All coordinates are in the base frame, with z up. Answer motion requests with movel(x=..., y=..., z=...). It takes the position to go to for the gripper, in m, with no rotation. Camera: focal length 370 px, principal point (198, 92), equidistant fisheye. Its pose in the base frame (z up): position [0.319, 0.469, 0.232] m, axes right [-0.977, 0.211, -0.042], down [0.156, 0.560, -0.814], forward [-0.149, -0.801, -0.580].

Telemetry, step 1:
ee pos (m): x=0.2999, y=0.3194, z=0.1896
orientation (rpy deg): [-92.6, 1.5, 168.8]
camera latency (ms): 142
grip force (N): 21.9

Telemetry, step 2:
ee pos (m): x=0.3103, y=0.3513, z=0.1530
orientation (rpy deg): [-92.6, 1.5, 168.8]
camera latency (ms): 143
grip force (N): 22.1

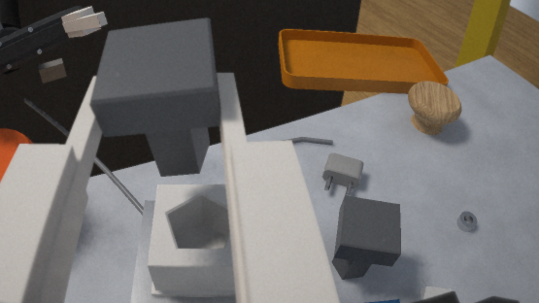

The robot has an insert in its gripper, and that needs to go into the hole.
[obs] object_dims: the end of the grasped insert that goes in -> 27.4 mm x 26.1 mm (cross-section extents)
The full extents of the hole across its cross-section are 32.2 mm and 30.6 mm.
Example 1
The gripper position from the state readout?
x=0.3103, y=0.3513, z=0.1530

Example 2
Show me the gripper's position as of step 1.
x=0.2999, y=0.3194, z=0.1896
